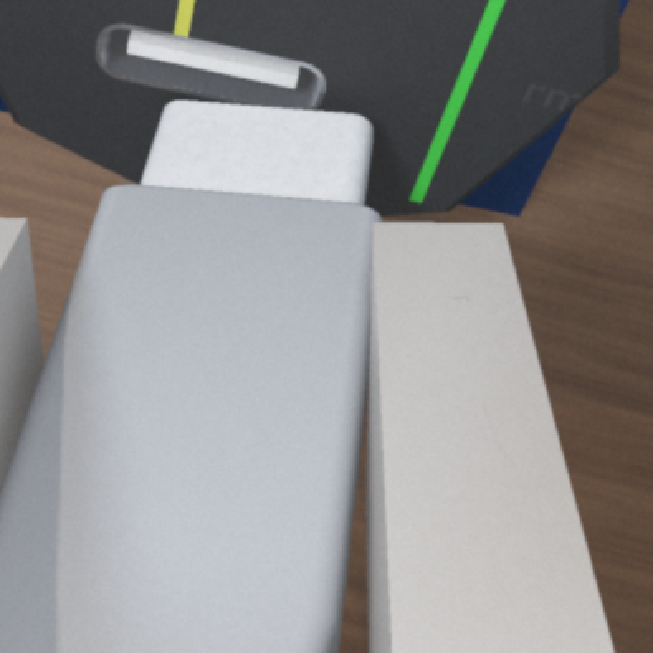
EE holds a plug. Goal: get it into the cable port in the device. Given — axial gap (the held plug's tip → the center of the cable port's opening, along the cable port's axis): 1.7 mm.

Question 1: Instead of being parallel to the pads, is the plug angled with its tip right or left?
Right

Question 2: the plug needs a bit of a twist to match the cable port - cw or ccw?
cw

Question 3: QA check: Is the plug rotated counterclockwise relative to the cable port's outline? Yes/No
Yes

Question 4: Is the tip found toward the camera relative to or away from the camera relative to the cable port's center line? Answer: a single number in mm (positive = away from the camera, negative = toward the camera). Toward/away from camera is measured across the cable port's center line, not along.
3

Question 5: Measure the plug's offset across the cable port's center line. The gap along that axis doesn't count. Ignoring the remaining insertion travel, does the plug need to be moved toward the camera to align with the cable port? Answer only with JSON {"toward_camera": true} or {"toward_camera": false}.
{"toward_camera": true}

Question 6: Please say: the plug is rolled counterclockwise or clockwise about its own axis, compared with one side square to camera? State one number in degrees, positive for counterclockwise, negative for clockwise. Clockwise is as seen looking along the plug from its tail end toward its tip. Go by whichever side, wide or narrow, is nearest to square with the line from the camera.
11

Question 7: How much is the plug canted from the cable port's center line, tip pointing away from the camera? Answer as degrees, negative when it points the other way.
0

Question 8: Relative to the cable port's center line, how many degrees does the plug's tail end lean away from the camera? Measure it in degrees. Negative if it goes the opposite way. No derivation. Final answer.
0
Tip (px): (268, 126)
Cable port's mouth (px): (211, 71)
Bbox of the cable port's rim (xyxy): [101, 29, 320, 110]
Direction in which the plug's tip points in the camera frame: [0.10, -0.71, 0.69]
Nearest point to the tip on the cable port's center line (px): (208, 84)
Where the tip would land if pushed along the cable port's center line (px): (270, 112)
